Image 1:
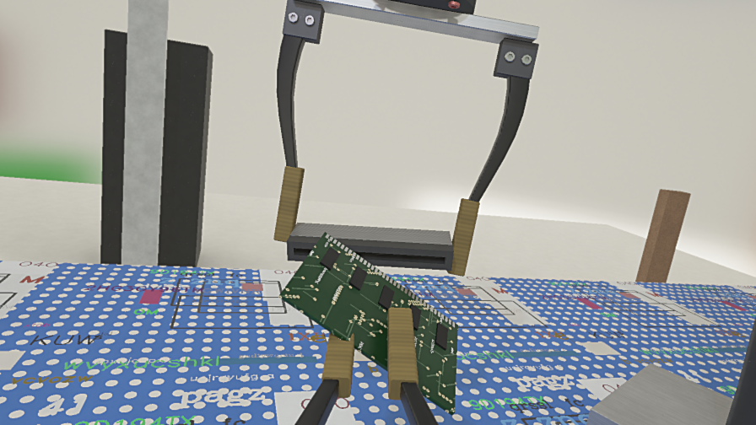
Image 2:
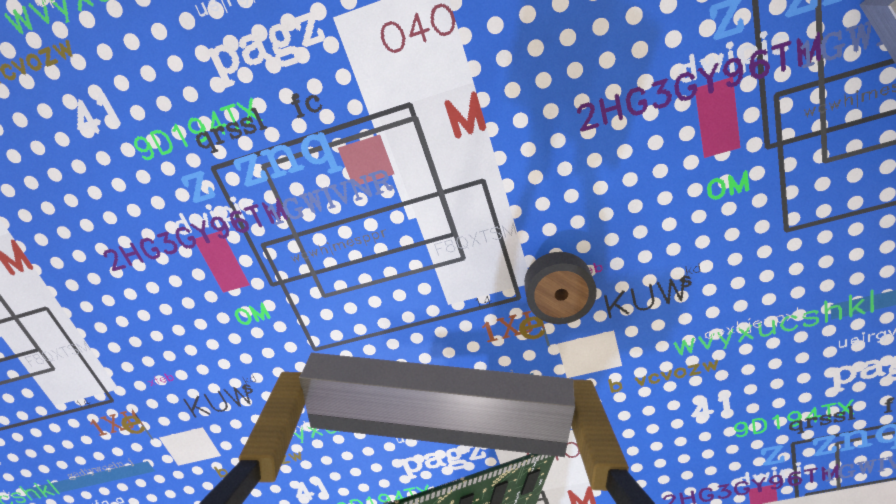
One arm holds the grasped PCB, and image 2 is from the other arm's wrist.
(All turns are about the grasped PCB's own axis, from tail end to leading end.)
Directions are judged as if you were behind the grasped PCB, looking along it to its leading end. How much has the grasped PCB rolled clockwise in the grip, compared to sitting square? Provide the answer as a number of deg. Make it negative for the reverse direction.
32

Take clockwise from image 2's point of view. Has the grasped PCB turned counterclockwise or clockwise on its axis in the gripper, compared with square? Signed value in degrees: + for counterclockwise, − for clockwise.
32

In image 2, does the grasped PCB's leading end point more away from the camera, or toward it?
Toward

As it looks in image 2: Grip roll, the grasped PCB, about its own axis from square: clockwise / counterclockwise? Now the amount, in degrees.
Counterclockwise, 32 degrees

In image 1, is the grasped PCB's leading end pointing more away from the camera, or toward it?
Away
